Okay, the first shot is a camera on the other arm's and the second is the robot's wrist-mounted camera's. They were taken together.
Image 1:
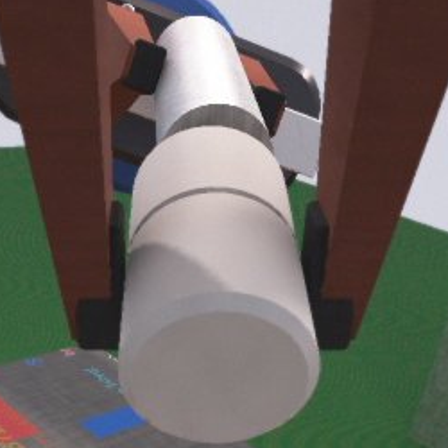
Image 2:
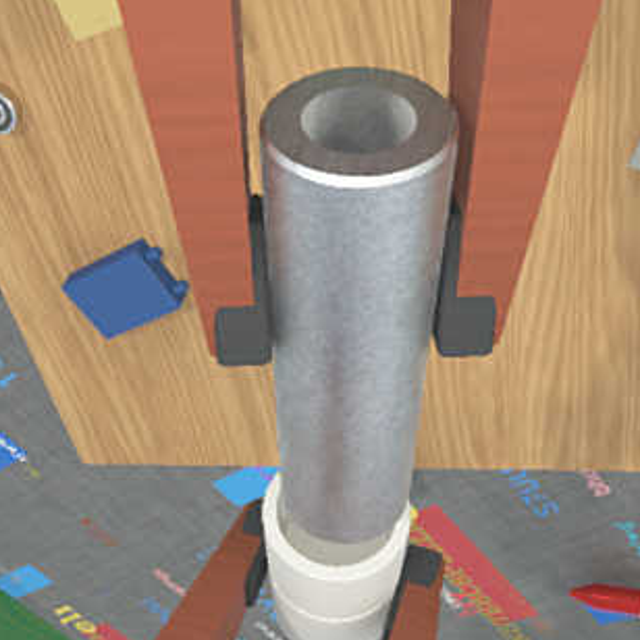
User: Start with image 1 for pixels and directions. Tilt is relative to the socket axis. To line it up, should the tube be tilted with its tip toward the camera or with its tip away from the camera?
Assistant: Tilt it 6.1° with its tip away from the camera.

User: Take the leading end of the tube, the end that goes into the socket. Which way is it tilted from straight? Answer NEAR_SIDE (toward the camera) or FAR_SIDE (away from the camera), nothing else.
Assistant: NEAR_SIDE

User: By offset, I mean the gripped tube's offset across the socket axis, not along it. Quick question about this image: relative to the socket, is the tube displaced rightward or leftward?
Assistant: It's displaced rightward.

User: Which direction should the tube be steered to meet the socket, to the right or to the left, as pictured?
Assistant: It should be steered to the left.

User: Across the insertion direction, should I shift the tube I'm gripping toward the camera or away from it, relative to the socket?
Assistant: I should shift it away from the camera.

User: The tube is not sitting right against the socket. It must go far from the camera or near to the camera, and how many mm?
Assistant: Far from the camera, by 0.8 mm.
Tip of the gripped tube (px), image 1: (215, 162)
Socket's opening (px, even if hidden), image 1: (208, 198)
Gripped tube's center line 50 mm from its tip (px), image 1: (199, 85)
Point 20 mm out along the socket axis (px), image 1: (205, 146)
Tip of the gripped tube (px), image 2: (344, 488)
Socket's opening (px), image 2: (336, 509)
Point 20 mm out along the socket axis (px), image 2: (338, 456)
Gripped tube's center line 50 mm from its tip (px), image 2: (352, 271)
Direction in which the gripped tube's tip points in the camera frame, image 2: [0.04, 0.63, 0.78]
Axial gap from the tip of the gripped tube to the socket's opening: 0.0115 m
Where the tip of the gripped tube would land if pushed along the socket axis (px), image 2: (343, 516)
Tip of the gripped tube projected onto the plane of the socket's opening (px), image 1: (217, 193)

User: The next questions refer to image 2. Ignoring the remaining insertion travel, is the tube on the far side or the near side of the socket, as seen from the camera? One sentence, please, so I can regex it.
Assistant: It is on the near side.

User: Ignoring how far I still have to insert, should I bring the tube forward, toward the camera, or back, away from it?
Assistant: I should bring it back.
